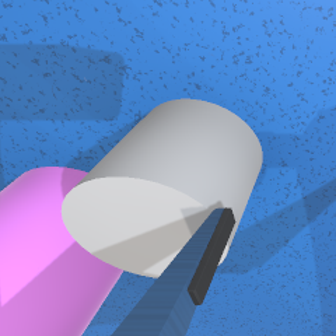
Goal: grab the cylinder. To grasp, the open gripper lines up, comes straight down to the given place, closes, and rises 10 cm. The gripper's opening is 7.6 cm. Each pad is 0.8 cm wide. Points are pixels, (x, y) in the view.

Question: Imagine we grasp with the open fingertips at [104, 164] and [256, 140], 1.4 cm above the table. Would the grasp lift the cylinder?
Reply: Yes
